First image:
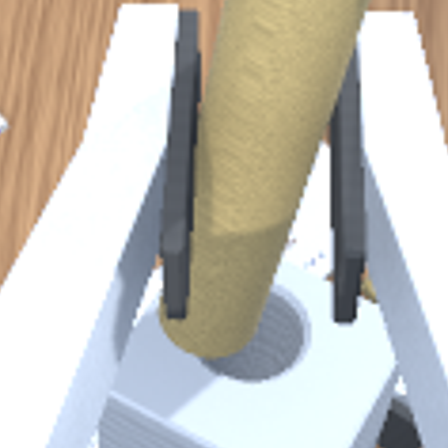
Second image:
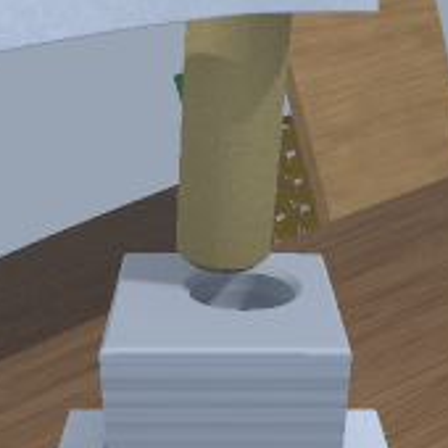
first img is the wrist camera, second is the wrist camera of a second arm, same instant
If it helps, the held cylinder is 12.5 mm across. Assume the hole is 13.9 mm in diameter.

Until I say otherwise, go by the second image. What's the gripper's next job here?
Swing the held cylinder's back end 3° to the left and 5° away from the viewer, pivoting on its leading end. Move the held cylinder 2.7 mm to the right and 4.7 mm toward the viewer. Then guide it straight in.
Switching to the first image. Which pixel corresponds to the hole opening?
(249, 329)
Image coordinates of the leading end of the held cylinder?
(207, 318)
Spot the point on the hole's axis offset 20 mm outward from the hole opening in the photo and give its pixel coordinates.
(260, 241)
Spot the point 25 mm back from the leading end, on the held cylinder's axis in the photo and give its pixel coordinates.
(239, 202)
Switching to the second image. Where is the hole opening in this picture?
(242, 285)
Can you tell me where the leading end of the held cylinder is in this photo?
(222, 256)
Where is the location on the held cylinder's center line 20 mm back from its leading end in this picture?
(232, 115)
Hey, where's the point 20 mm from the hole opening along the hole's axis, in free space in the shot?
(244, 137)
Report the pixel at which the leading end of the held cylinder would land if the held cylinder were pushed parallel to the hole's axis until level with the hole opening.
(222, 272)
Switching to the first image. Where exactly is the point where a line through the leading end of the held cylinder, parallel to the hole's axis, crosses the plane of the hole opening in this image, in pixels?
(206, 328)
